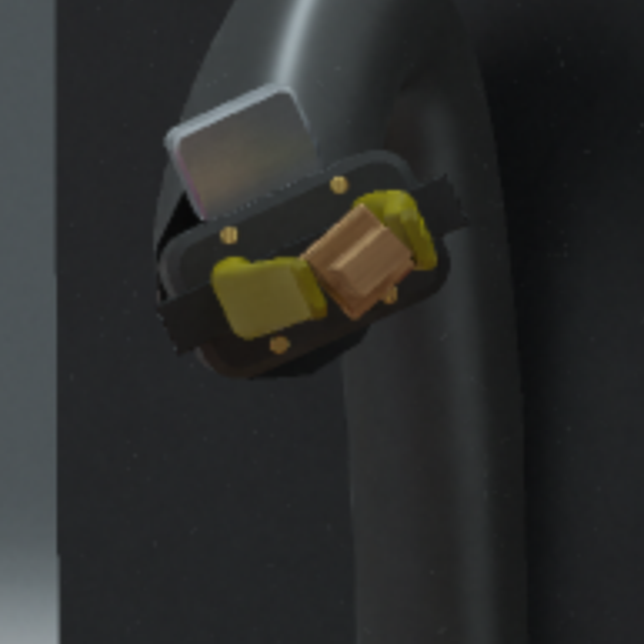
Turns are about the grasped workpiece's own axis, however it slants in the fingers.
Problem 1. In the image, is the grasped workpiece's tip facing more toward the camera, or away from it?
Toward
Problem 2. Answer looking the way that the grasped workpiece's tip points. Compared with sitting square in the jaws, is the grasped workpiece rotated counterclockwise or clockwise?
Clockwise
